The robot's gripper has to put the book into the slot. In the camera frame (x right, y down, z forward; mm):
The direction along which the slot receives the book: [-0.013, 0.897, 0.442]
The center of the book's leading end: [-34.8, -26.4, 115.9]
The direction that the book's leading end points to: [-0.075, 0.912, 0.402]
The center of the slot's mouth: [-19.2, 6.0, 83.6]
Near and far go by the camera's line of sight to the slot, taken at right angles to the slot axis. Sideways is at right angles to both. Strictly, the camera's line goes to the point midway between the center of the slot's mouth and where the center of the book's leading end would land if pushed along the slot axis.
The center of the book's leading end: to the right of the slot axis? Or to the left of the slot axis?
left
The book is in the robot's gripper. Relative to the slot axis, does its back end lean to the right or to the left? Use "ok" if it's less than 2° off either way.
right
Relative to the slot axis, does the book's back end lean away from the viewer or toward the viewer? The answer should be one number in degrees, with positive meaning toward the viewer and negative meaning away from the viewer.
-1
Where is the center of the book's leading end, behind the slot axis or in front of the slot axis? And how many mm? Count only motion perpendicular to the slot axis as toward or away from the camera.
behind, 46 mm
